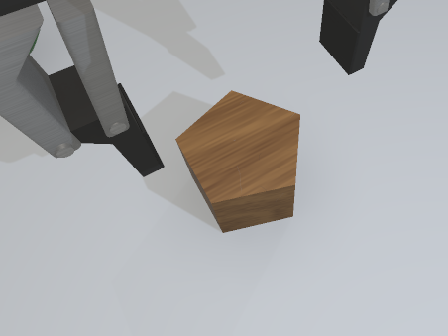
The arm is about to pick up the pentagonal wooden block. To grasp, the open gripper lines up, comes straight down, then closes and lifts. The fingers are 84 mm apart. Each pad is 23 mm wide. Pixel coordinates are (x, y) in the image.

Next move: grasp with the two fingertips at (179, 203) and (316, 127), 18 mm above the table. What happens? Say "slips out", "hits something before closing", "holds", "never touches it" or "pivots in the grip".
holds
